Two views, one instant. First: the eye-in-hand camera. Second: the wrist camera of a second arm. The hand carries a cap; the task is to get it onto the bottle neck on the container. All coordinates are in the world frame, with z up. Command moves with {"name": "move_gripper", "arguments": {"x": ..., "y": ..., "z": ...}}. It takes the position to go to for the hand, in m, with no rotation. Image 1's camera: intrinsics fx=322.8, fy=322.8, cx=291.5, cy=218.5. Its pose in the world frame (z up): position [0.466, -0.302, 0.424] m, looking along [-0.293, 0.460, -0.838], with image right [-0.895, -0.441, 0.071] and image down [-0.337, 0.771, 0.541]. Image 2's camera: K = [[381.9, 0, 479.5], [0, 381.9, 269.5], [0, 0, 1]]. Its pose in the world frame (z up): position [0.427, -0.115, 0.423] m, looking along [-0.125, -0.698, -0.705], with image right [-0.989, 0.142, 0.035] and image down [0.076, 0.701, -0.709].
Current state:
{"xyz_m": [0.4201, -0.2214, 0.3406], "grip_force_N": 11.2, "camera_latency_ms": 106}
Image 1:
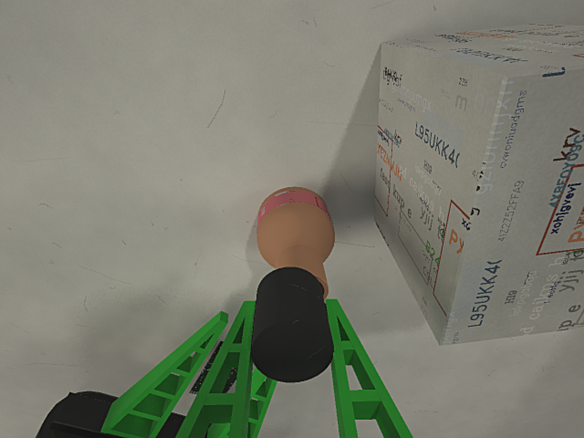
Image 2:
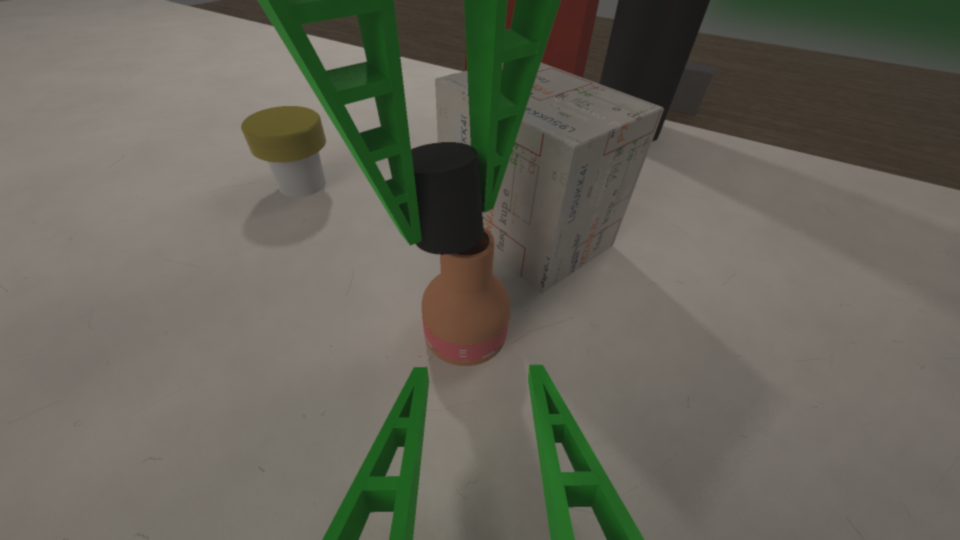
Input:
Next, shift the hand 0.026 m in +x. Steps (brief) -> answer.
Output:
Now at [0.4201, -0.2214, 0.3406]
Move by [0.0260, 0.0000, 0.0000]
x: 0.4201 + 0.0260 = 0.4461
y: -0.2214 + 0.0000 = -0.2214
z: 0.3406 + 0.0000 = 0.3406
=> {"name": "move_gripper", "arguments": {"x": 0.4461, "y": -0.2214, "z": 0.3406}}
